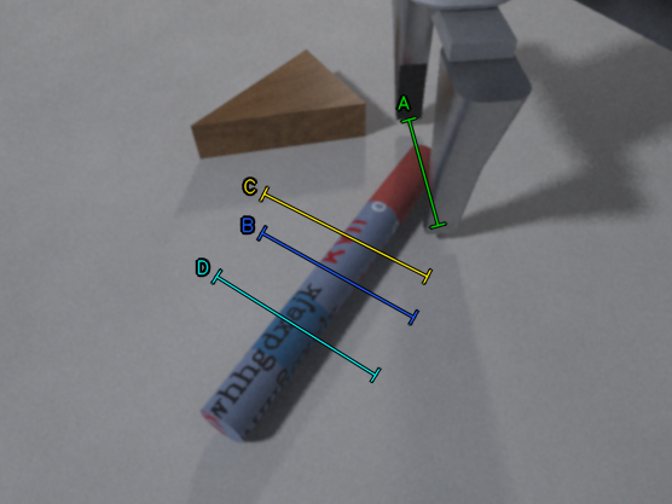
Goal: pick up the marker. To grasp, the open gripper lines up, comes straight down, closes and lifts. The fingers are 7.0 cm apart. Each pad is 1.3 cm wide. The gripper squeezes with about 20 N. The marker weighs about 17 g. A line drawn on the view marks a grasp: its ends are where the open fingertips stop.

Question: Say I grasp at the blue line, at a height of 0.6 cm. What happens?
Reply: It's held firmly, and lifts cleanly.
